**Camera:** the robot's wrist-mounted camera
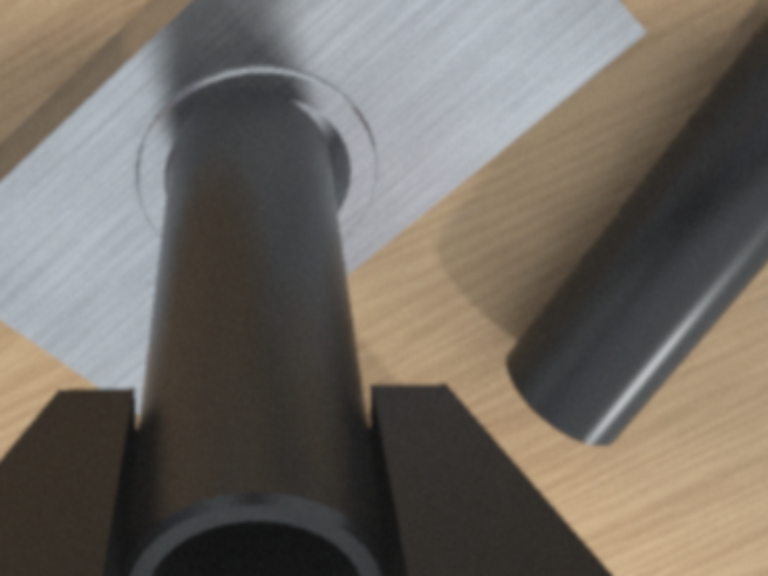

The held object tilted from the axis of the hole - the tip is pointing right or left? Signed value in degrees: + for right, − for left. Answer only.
4
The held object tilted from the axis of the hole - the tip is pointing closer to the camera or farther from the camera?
Farther
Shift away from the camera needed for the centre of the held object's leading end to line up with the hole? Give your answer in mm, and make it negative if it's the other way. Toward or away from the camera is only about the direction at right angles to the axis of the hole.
3.8
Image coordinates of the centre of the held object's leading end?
(250, 163)
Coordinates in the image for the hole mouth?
(258, 178)
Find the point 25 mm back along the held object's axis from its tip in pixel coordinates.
(251, 266)
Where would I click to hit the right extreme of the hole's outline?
(350, 164)
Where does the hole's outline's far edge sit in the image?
(269, 254)
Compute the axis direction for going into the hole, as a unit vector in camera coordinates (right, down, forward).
[-0.08, -0.47, 0.88]
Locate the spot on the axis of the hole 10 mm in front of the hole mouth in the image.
(264, 218)
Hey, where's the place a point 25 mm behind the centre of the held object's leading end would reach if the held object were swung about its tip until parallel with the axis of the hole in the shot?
(266, 273)
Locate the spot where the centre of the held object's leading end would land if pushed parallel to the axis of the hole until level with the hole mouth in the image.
(249, 156)
